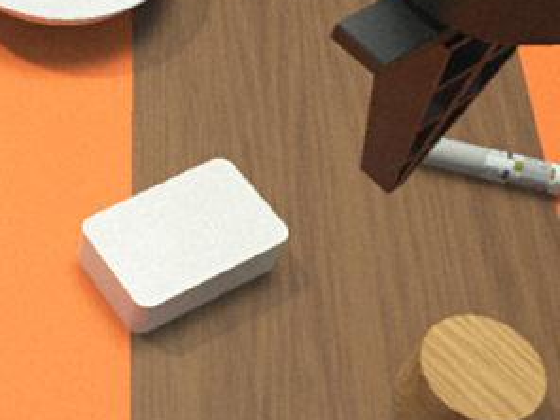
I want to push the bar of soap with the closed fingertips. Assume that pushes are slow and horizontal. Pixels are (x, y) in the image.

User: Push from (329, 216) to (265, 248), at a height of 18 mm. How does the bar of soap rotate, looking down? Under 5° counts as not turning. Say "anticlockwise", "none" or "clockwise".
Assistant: clockwise
